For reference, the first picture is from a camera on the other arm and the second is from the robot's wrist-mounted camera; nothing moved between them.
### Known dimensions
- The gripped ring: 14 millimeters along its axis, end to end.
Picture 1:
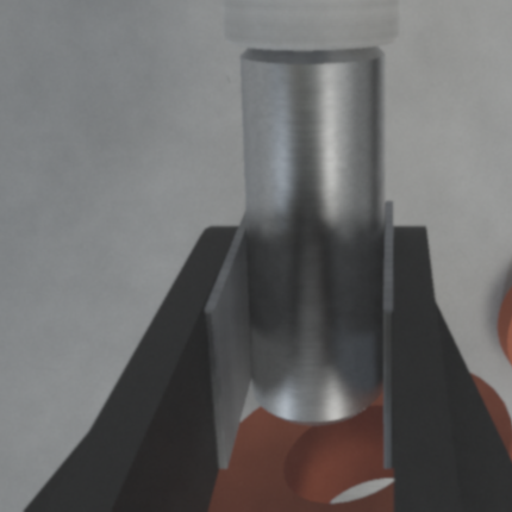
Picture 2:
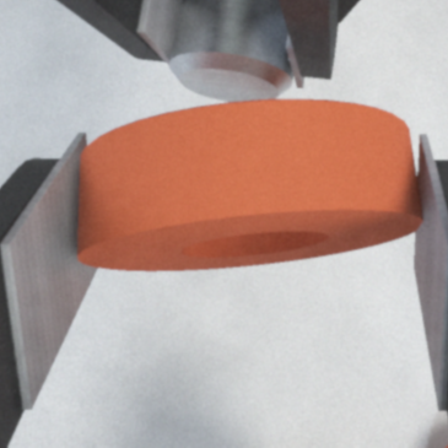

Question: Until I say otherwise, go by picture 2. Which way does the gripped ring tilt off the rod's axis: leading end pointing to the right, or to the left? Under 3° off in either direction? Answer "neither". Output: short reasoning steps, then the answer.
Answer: Leading end at [249, 150]
10 mm back along its center line: [253, 215]
If it were straight, that would be at [239, 215]
The difference has a component of 14.3 px to the right
At about 6.6 px/mm, that's 14.3 / 6.6 = 2.2 mm
Its back end leans asin(2.2 / 10) = 13° that way, so its leading end points to the left
=> Left
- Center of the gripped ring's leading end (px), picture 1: [352, 449]
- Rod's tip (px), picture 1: [319, 392]
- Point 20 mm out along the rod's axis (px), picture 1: [321, 507]
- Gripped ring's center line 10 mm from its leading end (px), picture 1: [366, 504]
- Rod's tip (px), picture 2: [228, 87]
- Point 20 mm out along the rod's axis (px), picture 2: [207, 211]
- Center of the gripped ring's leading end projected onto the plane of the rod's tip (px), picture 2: [259, 90]
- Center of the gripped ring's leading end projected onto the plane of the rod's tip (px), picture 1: [351, 391]
